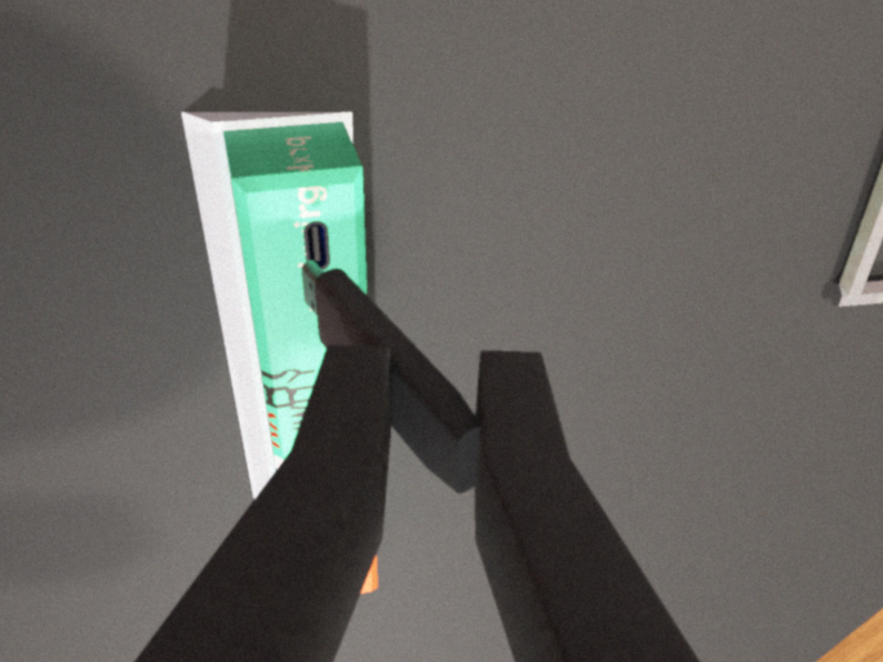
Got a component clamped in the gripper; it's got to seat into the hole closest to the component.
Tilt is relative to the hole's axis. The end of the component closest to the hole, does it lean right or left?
It leans left.

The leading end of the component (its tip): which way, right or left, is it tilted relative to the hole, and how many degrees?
Left, 18°

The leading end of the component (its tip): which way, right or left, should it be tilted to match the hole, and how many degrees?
Right, 18°

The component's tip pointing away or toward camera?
toward

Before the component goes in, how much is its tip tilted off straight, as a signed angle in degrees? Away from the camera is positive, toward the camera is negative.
-3°

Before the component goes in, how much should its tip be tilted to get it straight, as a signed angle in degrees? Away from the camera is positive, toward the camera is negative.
+3°

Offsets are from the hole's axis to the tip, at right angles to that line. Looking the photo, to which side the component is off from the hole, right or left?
Left

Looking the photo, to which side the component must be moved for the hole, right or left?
Right
